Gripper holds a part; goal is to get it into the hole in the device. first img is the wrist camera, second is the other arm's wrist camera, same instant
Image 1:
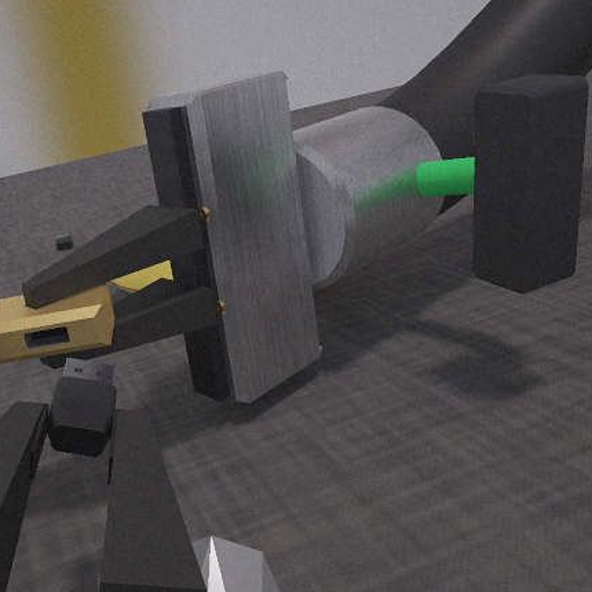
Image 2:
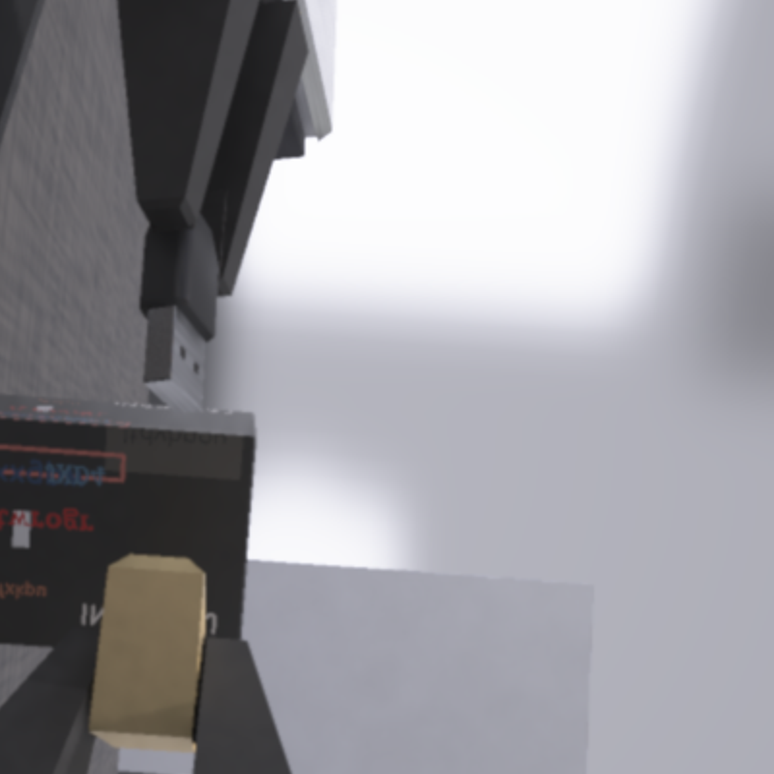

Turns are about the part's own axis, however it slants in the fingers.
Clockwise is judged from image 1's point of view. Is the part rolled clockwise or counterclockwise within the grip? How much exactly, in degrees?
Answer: clockwise, 5.9 degrees
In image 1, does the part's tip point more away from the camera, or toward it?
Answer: away
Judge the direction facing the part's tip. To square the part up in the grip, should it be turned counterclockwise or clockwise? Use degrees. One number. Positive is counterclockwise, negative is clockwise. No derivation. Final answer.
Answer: -5.9
